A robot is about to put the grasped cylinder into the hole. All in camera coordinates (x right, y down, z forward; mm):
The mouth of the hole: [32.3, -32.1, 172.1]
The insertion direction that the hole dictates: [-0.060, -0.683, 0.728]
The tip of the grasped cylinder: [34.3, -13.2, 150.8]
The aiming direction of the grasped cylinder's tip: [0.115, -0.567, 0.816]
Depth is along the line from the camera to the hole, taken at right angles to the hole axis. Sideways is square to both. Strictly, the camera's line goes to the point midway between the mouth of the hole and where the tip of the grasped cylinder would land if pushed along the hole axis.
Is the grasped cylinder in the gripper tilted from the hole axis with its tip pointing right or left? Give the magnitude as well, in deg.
right, 6 degrees
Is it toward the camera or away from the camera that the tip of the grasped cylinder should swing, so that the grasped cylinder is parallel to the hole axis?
toward
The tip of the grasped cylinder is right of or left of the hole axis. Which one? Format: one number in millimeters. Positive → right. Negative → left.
0.6
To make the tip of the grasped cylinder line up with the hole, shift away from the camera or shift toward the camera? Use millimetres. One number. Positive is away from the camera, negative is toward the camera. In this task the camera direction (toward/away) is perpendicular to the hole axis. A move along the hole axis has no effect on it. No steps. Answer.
0.6
